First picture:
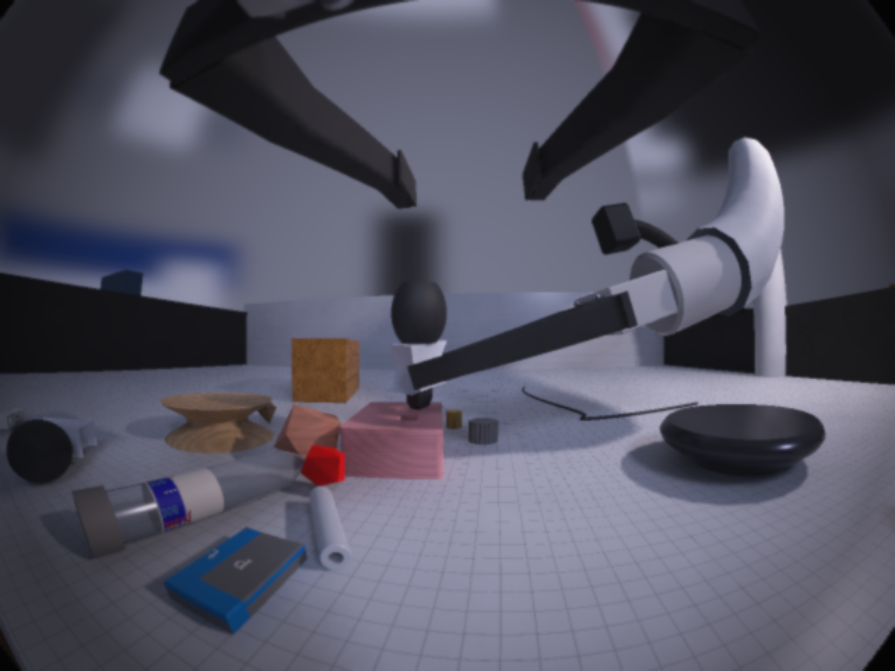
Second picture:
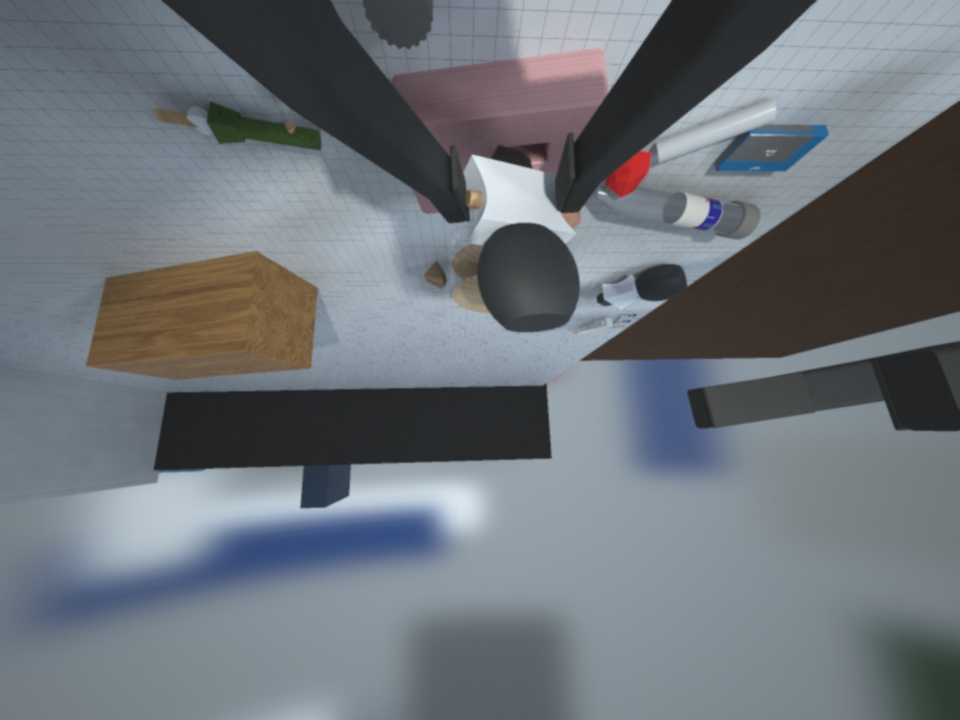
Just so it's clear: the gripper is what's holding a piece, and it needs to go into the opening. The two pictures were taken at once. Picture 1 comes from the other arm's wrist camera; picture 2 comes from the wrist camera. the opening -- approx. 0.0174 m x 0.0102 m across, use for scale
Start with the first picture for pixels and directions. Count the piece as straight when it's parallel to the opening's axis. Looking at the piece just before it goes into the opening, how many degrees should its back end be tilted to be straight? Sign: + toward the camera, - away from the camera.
-5.9°
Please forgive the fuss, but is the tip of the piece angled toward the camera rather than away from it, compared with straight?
No
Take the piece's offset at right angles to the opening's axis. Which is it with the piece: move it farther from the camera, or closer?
Move it closer to the camera, 9.1 mm.
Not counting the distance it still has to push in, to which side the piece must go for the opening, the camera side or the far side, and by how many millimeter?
To the camera side, 9.1 mm.
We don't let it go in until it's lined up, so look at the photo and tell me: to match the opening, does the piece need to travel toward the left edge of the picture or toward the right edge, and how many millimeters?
Toward the left edge, 7.4 mm
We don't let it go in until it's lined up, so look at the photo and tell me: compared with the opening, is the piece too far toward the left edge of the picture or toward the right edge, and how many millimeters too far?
Toward the right edge, 7.4 mm
